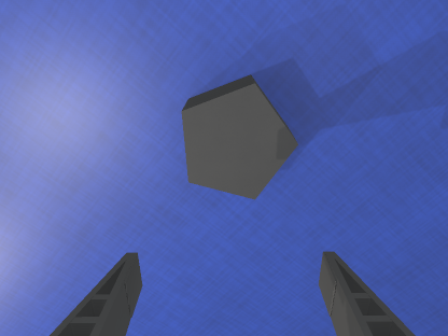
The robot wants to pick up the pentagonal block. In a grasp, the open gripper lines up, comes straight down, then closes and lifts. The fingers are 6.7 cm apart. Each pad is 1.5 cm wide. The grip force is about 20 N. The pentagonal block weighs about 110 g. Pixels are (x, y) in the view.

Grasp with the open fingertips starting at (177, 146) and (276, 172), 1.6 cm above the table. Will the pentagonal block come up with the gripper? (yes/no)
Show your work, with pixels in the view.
Way in: clear.
The fingers overlap it by 2.3 cm from their tips.
Width at the pads: 5.5 cm
Once gripped, the pads press on it about 20° from head-on.
Weight: about 110 g
Center of mass: (235, 137), 1.6 cm horizontally from the middle of where it's gripped
The pads can hold that.
Answer: yes
